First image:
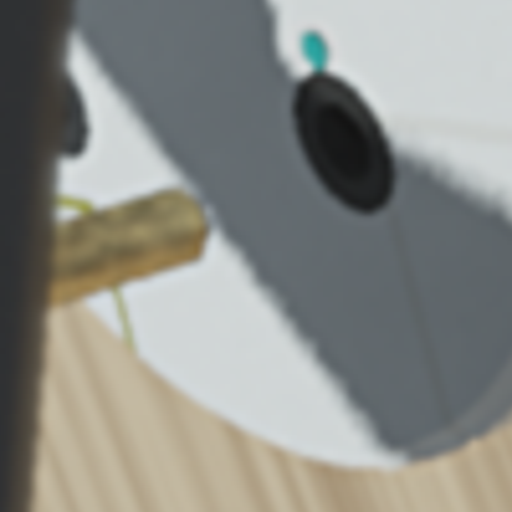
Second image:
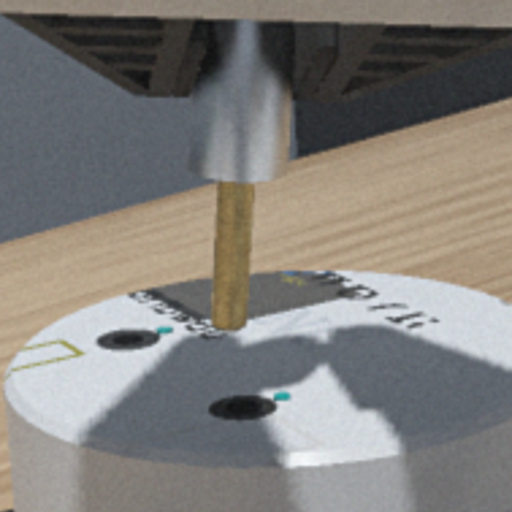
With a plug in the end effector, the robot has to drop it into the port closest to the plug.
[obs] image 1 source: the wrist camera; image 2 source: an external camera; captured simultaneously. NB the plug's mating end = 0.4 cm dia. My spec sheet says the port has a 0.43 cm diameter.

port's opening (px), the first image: (343, 141)
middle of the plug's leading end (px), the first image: (191, 222)
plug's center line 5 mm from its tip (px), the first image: (108, 248)
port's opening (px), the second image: (243, 407)
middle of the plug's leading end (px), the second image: (228, 328)
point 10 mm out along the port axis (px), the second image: (237, 321)
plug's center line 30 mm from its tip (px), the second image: (242, 59)
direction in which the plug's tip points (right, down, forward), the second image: [-0.03, 0.96, 0.27]
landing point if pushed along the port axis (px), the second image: (233, 408)
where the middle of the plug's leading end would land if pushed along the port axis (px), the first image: (343, 159)
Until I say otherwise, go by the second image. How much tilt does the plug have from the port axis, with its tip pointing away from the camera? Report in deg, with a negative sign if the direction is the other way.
0
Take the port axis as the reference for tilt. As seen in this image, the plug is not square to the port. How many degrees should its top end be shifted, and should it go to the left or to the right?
6 degrees, to the left
